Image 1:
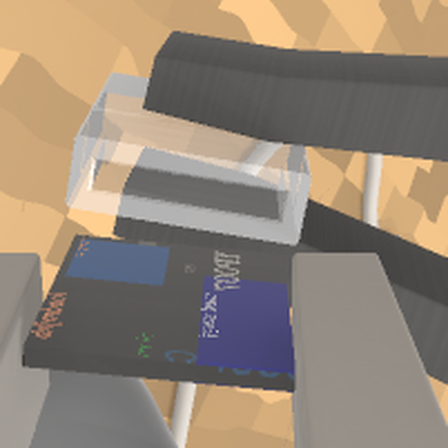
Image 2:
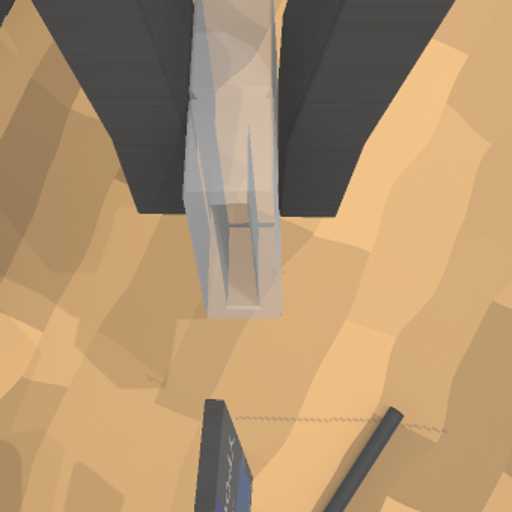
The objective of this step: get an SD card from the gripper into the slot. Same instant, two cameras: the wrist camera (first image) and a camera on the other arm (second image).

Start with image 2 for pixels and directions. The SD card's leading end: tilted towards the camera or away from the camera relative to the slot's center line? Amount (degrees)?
0 deg
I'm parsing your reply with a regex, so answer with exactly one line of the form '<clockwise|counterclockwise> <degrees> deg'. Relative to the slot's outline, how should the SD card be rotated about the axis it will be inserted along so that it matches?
clockwise 4 deg
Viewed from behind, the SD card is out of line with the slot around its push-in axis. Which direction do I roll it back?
Clockwise
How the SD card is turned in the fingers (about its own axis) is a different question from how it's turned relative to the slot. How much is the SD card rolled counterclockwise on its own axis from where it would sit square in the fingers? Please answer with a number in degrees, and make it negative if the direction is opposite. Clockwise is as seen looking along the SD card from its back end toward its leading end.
-6
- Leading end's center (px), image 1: (178, 252)
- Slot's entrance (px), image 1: (188, 191)
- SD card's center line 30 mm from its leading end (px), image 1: (161, 360)
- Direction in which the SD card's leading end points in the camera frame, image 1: [-0.02, -0.23, 0.97]
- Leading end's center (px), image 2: (230, 439)
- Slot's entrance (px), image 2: (236, 261)
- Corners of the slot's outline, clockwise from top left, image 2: (210, 206), (247, 206), (258, 308), (227, 308)
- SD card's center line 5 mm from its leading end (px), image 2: (227, 484)
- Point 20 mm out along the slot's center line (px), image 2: (233, 413)
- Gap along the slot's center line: 23.0 mm
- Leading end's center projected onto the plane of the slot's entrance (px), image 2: (234, 261)
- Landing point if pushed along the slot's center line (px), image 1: (188, 189)
